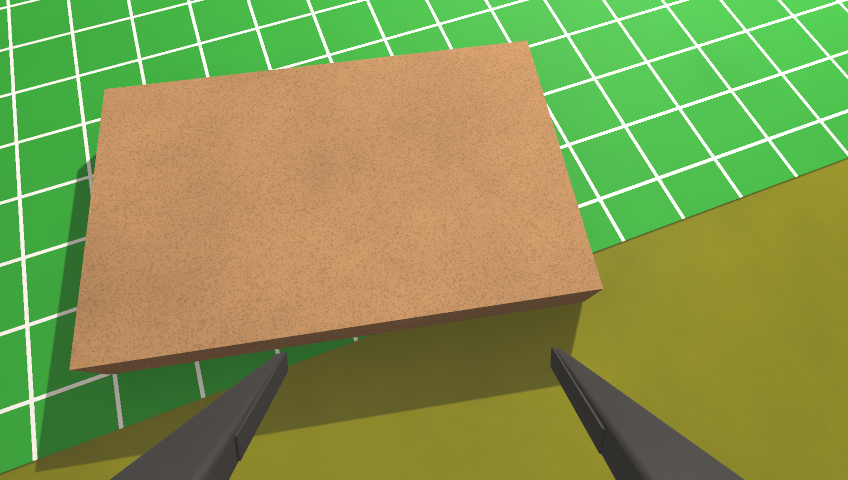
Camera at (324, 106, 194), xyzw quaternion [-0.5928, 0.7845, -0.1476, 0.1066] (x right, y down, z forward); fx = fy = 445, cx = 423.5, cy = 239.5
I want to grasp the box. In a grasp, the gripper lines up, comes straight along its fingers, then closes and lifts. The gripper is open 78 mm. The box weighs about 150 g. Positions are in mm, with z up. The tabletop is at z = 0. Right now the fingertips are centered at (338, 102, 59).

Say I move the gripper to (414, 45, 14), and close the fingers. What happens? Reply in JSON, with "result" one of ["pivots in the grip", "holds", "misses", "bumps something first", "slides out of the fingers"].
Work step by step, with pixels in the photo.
Open fingertips: (409, 172) and (577, 170)
Their height above the table: 14 mm
Way in: a finger hits the box at (408, 182).
Answer: {"result": "bumps something first"}

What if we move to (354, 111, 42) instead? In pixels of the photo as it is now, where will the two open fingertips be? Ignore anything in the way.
(266, 327) and (494, 323)

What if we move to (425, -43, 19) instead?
(579, 105) and (740, 104)
